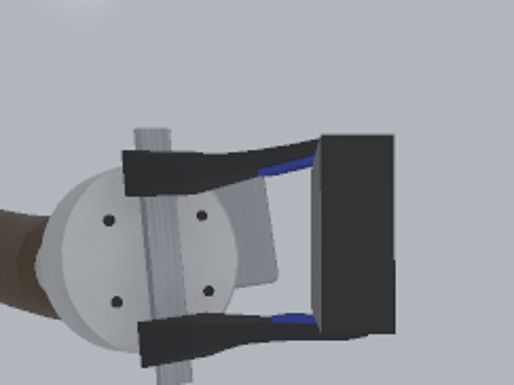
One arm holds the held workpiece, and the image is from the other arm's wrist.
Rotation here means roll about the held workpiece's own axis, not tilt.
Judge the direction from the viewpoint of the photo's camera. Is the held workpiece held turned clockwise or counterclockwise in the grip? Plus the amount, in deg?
5° clockwise
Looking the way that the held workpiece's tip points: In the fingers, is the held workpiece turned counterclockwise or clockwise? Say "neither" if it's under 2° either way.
counterclockwise
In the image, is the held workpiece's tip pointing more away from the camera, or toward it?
toward
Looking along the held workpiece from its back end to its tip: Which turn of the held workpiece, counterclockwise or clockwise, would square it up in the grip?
clockwise
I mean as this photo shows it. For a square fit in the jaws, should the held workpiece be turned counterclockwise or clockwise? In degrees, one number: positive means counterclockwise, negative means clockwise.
5
